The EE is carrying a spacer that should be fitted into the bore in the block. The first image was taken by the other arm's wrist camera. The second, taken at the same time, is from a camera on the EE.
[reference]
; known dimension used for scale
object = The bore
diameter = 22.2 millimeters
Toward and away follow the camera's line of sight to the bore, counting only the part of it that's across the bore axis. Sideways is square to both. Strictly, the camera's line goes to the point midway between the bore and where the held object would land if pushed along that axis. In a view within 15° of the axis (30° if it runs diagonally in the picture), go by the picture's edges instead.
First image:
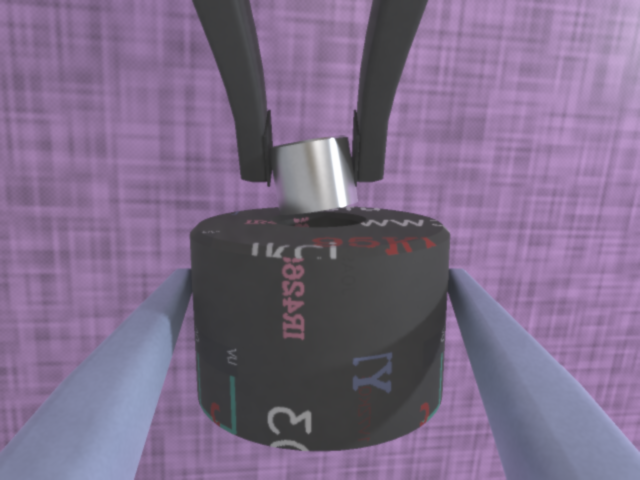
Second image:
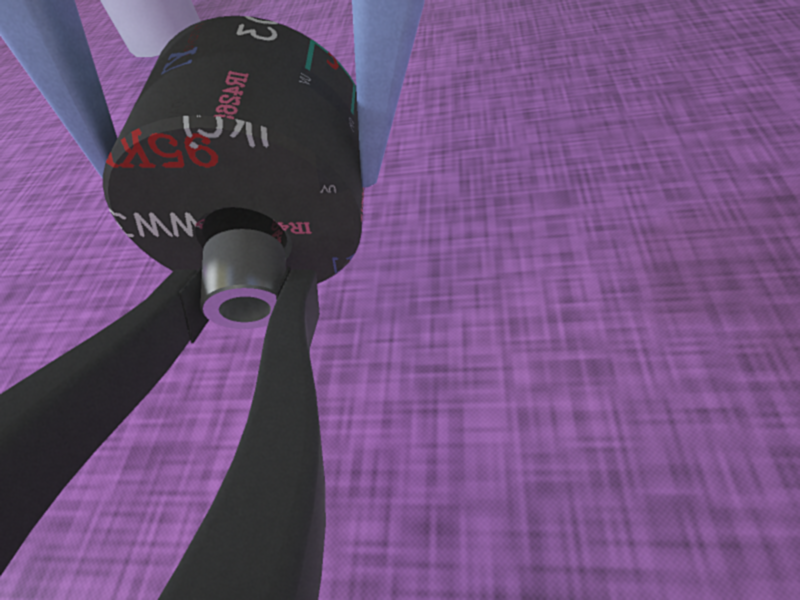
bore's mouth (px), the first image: x=318, y=218
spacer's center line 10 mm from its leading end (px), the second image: x=245, y=285
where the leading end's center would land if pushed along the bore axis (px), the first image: x=318, y=217
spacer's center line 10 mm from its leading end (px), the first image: x=312, y=169

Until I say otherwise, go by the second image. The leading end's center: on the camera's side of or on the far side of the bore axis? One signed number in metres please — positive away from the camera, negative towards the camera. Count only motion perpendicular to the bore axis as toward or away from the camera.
0.002
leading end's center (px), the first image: x=318, y=207
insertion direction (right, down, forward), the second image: [0.00, -0.82, 0.57]
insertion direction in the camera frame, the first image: [0.00, 0.98, 0.20]
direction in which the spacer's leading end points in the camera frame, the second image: [-0.16, -0.84, 0.51]

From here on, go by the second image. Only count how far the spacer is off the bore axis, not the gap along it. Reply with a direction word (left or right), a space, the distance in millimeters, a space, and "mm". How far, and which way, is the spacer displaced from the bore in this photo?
right 1 mm
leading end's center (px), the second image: x=245, y=254

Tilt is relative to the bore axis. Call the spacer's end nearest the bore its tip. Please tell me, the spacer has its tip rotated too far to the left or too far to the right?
Too far to the left.

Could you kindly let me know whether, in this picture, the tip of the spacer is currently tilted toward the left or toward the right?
The tip is tilted toward the left.
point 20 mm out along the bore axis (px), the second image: x=229, y=302
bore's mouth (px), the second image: x=244, y=240
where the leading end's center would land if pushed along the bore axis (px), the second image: x=246, y=247
